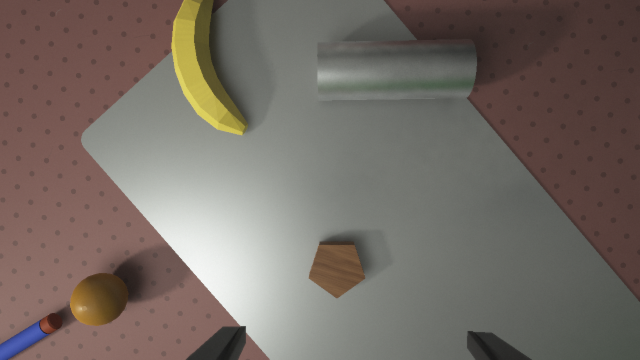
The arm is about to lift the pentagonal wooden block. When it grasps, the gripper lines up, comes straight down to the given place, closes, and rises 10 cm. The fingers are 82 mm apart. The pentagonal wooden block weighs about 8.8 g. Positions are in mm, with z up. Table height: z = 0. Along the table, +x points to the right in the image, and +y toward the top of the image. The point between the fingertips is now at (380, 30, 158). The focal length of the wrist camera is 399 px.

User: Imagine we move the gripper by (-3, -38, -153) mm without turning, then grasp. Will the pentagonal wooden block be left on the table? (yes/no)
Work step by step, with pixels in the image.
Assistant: Open fingertips: (286, 294) and (393, 296)
Their height above the table: 5 mm
Way in: clear.
The fingers overlap it by 7 mm from their tips.
They only catch its edge, so the first finger pushes it aside.
Answer: yes

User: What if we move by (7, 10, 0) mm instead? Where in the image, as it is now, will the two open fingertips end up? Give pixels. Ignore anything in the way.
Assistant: (264, 306) and (485, 311)

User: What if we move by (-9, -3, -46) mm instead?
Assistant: (247, 298) and (414, 301)

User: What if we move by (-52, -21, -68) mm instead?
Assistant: (179, 315) and (327, 318)

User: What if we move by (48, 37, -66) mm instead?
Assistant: (361, 213) and (518, 215)

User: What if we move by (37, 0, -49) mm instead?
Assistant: (342, 291) and (509, 295)

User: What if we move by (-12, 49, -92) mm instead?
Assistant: (258, 186) and (395, 188)

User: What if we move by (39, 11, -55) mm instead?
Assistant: (344, 266) and (508, 269)
